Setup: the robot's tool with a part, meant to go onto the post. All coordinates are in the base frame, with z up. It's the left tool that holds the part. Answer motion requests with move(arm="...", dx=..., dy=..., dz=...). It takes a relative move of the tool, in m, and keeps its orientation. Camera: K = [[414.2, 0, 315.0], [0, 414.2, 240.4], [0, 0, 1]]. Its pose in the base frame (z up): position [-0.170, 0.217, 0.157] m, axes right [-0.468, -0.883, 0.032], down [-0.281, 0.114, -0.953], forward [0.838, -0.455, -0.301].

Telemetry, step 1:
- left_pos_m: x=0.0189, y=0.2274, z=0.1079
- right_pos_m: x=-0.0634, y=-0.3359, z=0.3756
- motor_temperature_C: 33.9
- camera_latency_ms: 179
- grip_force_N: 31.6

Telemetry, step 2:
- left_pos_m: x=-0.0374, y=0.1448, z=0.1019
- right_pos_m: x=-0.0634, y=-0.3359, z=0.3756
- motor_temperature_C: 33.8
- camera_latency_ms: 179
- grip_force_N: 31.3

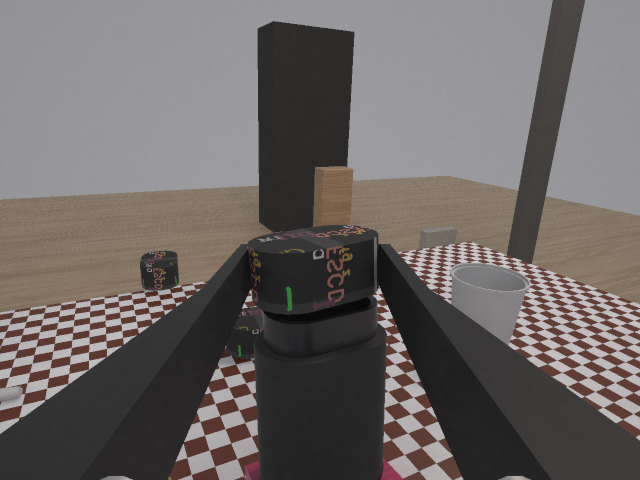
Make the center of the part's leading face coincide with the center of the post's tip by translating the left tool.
move(arm="left", dx=-0.0038, dy=0.0000, dz=-0.0034)

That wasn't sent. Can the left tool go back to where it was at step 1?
move(arm="left", dx=0.0563, dy=0.0826, dz=0.0060)

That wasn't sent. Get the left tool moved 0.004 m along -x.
move(arm="left", dx=-0.0040, dy=0.0000, dz=0.0000)

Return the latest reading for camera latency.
179 ms
